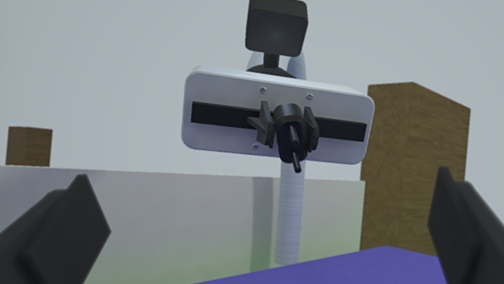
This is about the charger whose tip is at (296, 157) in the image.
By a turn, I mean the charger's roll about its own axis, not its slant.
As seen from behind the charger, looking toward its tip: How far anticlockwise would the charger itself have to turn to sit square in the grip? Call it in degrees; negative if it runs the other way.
16
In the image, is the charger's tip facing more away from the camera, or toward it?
Toward
